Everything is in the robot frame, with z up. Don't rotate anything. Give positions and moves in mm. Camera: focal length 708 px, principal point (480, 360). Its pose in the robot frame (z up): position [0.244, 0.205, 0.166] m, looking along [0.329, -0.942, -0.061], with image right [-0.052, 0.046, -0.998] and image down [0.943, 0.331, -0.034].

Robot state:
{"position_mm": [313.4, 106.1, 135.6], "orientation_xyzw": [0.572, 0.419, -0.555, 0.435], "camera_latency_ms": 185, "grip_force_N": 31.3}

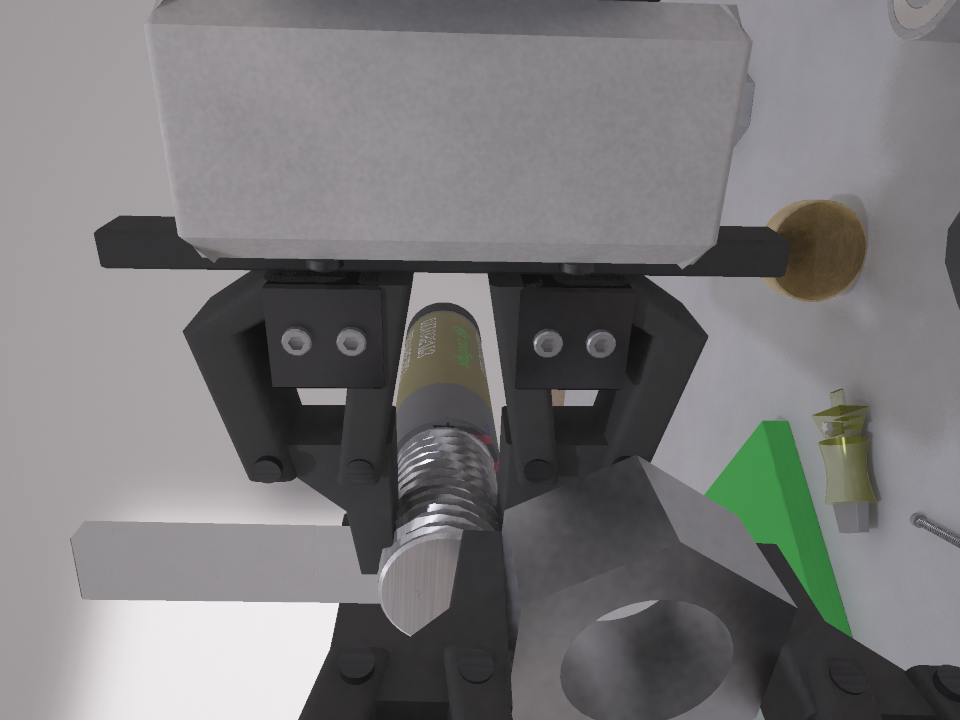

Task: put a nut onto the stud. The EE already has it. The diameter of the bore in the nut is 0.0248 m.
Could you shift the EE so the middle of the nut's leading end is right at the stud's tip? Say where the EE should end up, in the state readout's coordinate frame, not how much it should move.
[322.3, 102.1, 163.1]
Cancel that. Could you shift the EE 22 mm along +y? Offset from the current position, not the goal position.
[0.0, 22.0, 0.0]
